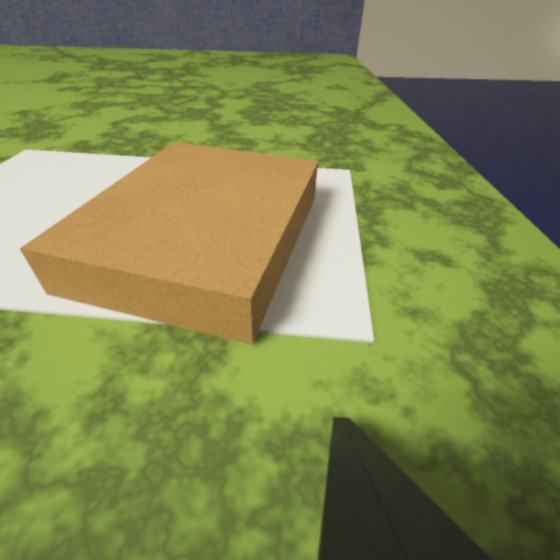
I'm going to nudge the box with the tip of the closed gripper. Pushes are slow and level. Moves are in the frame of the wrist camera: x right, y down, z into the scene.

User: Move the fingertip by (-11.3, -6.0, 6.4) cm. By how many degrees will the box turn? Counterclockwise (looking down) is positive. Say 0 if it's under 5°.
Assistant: -15

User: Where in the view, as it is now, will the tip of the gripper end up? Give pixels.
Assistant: (116, 267)

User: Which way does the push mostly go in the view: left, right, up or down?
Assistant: left

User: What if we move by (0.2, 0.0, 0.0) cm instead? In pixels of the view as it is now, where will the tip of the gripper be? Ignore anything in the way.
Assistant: (344, 424)

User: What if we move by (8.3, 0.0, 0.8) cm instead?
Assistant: (547, 416)
